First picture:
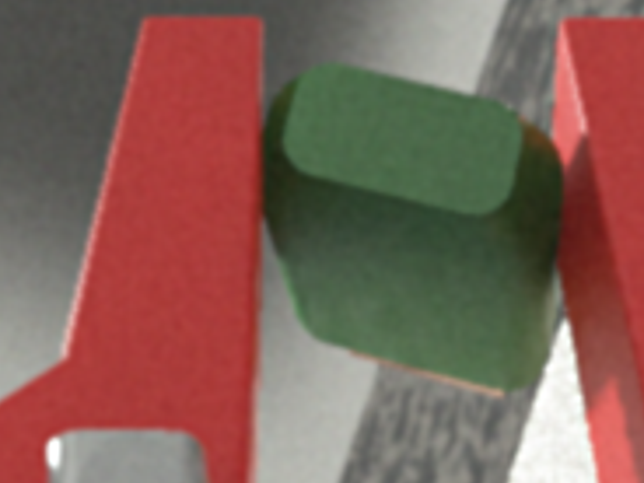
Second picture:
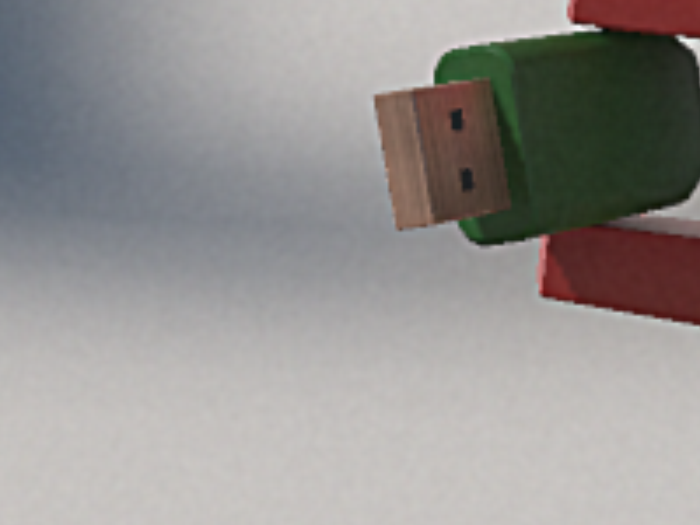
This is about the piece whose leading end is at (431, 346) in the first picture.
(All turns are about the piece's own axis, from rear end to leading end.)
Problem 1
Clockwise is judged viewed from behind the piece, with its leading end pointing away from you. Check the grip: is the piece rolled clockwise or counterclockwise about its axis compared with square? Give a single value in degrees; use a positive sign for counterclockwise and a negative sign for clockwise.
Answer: -16
